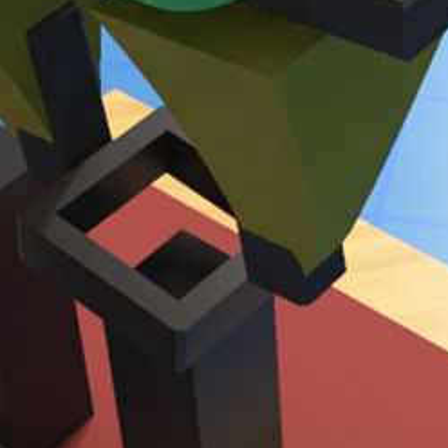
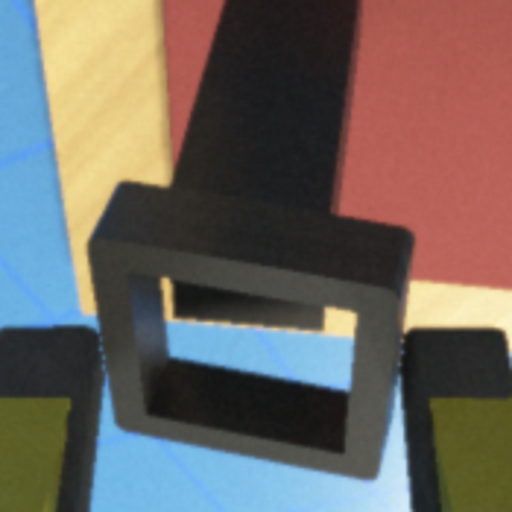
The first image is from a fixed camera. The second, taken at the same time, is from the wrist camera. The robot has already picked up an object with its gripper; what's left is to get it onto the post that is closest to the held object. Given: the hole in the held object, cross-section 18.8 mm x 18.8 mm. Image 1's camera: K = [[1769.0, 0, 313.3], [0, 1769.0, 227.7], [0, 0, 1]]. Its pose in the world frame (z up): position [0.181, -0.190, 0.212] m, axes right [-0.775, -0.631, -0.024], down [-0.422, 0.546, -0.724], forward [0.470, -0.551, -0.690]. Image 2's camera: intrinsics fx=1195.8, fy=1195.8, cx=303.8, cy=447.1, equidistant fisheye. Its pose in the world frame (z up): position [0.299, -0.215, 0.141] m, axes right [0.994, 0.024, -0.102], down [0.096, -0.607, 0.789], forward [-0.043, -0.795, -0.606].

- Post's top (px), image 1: (186, 287)
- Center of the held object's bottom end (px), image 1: (171, 254)
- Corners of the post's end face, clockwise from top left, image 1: (98, 295), (182, 228), (273, 280), (190, 352)
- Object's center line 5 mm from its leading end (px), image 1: (172, 226)
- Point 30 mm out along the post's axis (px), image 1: (165, 90)
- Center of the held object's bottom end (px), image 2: (263, 306)
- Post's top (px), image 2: (247, 271)
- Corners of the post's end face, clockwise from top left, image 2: (164, 205), (329, 218), (323, 332), (173, 319)
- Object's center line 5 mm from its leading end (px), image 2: (249, 347)
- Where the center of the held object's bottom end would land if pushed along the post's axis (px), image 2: (269, 273)
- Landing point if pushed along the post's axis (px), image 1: (174, 280)
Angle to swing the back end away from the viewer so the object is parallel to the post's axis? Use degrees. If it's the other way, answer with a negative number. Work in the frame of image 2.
-2
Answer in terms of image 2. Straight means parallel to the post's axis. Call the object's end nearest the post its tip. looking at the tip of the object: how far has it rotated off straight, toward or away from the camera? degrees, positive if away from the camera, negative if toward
-2°
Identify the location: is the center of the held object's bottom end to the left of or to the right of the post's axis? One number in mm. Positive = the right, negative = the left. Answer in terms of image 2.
2.0
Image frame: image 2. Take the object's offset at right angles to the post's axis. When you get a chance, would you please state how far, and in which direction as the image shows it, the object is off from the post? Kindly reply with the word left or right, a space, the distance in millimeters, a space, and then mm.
right 2.0 mm
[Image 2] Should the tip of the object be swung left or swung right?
It should be swung left.
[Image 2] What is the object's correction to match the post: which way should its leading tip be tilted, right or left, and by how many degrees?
Left, 7 degrees
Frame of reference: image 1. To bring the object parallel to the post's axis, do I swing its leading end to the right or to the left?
Right
